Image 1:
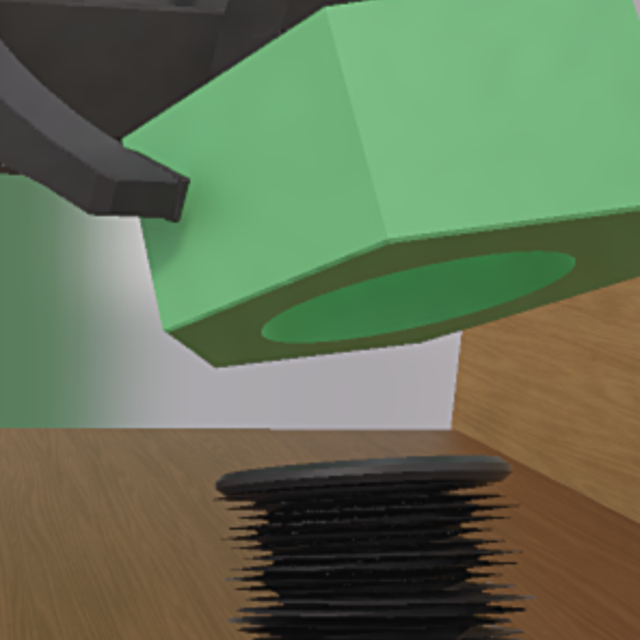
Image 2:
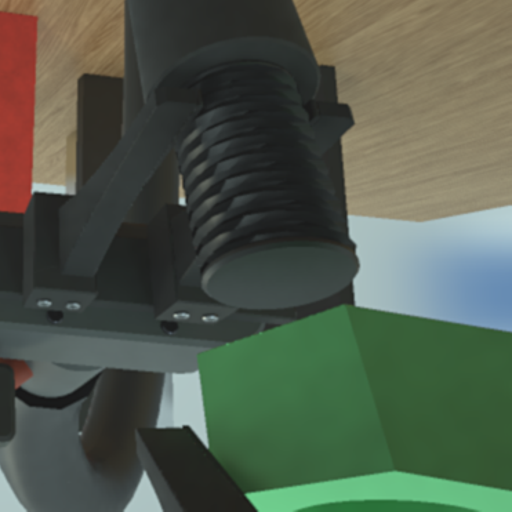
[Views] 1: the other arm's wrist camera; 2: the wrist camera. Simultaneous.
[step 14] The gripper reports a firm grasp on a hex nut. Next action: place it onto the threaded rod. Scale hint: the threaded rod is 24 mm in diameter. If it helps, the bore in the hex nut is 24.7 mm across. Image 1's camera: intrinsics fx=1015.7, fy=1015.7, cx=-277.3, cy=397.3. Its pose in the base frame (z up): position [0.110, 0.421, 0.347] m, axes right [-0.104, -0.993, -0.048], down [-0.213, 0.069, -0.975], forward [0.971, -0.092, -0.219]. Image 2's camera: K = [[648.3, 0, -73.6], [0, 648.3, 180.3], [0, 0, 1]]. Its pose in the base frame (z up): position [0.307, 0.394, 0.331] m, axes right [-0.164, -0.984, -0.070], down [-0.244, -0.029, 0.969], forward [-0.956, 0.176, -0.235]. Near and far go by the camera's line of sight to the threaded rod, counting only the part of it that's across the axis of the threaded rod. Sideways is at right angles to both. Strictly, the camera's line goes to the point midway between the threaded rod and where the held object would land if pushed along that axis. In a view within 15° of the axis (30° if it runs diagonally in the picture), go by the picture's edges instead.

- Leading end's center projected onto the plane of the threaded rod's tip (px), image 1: (431, 464)
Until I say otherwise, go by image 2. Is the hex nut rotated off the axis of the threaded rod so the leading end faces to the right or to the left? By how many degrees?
Right, 1°
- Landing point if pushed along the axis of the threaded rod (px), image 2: (317, 285)
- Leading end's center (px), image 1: (407, 302)
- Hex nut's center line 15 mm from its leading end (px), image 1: (367, 156)
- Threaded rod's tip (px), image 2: (278, 280)
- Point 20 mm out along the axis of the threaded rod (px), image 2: (312, 405)
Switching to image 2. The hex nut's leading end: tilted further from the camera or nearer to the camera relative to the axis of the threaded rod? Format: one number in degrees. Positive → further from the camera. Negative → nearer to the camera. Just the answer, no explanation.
6
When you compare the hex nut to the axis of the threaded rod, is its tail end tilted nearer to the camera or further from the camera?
Nearer
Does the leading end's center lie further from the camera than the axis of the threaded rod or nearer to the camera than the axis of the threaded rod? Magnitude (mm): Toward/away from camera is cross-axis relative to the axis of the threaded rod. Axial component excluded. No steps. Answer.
Further, 4.0 mm
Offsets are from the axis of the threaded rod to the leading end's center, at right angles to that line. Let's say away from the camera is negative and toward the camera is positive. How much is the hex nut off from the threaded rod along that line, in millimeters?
-4.0 mm
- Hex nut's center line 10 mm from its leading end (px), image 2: (364, 446)
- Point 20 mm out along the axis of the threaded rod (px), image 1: (325, 258)
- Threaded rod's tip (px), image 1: (352, 468)
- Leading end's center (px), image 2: (345, 378)
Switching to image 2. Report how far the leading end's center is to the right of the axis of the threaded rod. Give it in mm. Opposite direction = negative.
5.2
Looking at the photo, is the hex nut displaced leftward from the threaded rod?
No
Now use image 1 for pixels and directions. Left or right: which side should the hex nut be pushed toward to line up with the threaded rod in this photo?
left
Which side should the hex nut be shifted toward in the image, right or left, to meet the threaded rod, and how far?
Left, 6.0 mm
